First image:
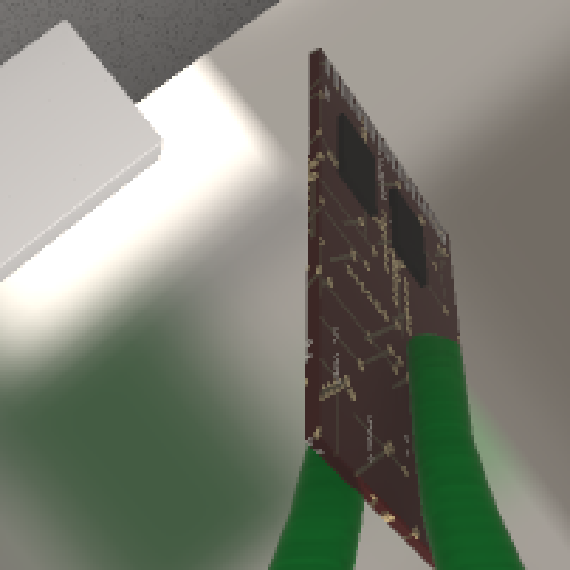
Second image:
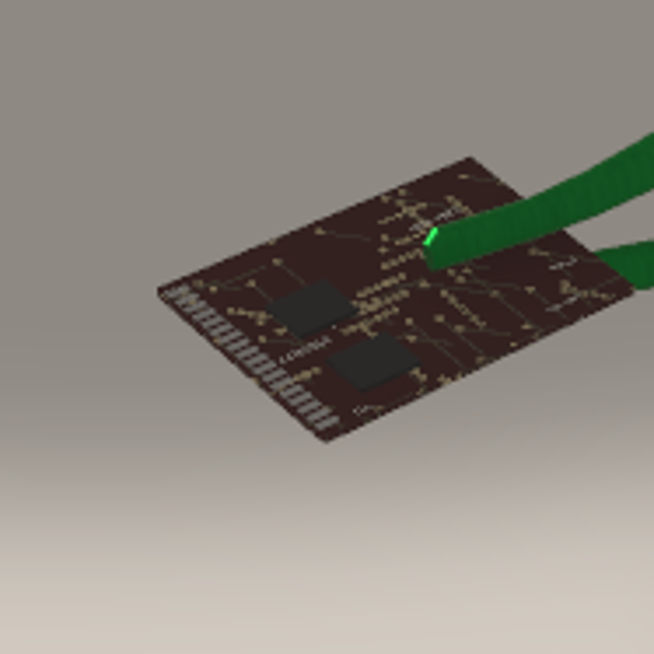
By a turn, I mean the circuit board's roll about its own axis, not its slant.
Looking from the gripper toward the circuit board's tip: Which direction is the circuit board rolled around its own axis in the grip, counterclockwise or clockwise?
Counterclockwise
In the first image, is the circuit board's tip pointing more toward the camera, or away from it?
Away
